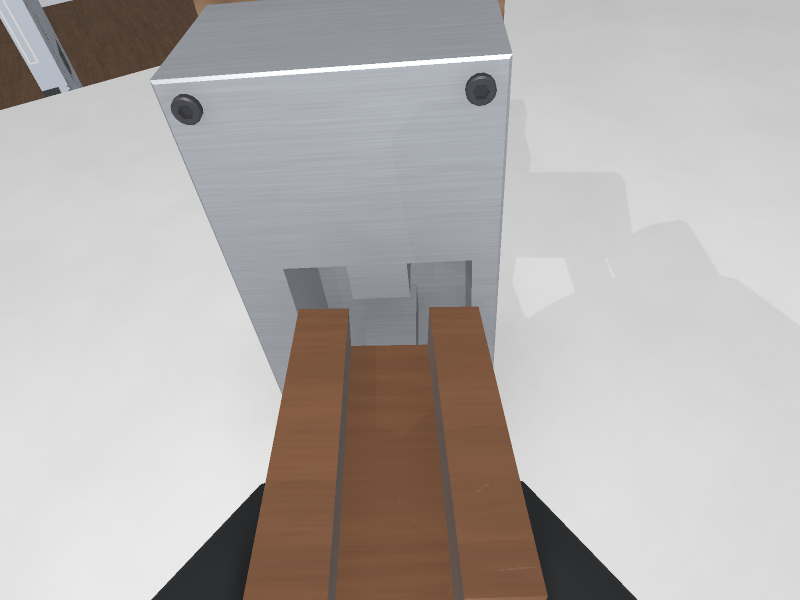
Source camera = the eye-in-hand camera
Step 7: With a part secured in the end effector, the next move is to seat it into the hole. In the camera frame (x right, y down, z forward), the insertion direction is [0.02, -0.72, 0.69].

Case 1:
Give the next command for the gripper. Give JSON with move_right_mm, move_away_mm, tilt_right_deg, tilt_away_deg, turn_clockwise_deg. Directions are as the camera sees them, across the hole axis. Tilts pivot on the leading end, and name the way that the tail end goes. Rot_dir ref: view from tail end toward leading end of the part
{"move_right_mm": -1.5, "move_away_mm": -1.7, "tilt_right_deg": -3, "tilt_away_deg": 10, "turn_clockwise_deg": -5}
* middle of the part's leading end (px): (389, 369)
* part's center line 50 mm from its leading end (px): (393, 558)
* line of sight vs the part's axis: 43.8°
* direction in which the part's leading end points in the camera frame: [-0.03, -0.60, 0.80]
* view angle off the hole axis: 49.1°
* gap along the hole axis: 12.9 mm
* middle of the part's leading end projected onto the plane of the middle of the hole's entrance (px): (391, 331)
